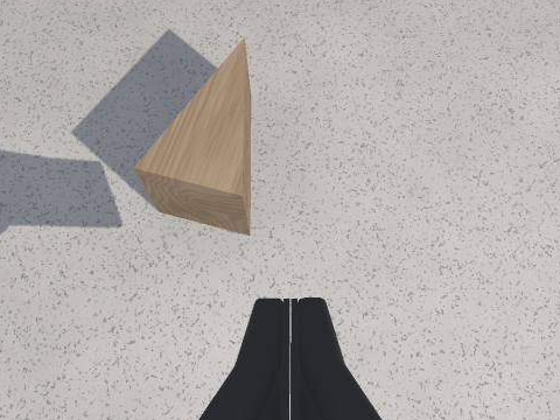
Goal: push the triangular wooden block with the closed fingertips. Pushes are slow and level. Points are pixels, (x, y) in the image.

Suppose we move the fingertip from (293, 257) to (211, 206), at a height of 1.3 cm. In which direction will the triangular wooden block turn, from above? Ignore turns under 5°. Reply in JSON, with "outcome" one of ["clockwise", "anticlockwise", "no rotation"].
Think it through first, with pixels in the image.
In the image, it goes mostly left.
The center of mass is at (215, 155). Projected to the push's height, it's at (217, 164).
The push's line passes below the center of mass.
Pushing left, below the center of mass, turns it clockwise.
Answer: {"outcome": "clockwise"}
